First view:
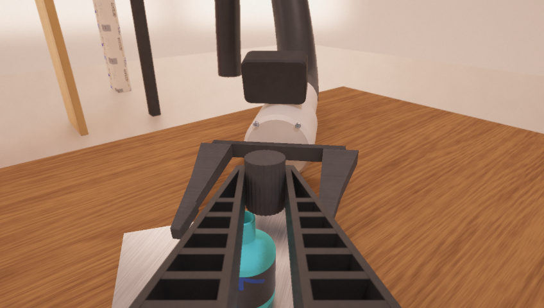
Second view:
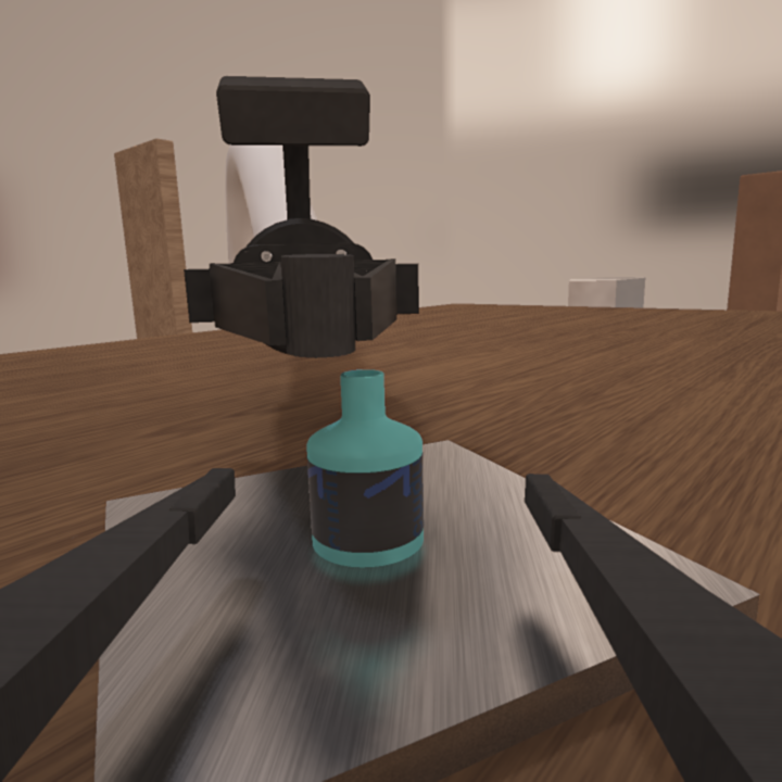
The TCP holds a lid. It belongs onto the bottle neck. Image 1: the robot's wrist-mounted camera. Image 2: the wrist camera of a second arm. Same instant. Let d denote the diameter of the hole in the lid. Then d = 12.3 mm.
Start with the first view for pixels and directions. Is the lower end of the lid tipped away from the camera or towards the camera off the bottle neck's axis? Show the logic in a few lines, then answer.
If it were straight, the lid would be seen about 56° from end-on
It's seen about 59° from end-on
Its top leans 59 - 56 = 3° away from the camera, so its lower end points towards the camera
=> Towards
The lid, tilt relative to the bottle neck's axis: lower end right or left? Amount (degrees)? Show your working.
Lower end at (265, 205)
20 mm back along its center line: (264, 165)
If it were straight, that would be at (265, 166)
The difference has a component of 0.3 px left
At about 2.32 px/mm, that's 0.3 / 2.32 = 0.1 mm
Its top leans asin(0.1 / 20) = 0° that way
=> 0°
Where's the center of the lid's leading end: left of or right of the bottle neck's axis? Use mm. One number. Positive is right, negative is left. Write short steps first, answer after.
Lower end at (265, 205), bottle neck at (243, 217)
Gap along the axis ≈ 6.6 mm
Pushed straight on, it lands at (265, 217)
Its miss has a component of 22.2 px right
Scale that way ≈ 2.15 px/mm
Offset = 22.2 / 2.15 = 10.3 mm
=> +10.3
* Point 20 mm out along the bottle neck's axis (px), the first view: (241, 180)
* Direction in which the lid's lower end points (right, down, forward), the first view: [0.01, 0.92, 0.39]
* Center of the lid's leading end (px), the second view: (321, 350)
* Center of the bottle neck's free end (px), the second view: (362, 373)
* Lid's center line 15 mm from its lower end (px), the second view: (318, 291)
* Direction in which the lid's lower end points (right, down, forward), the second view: [0.01, 0.96, 0.28]
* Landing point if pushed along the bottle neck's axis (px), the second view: (322, 375)
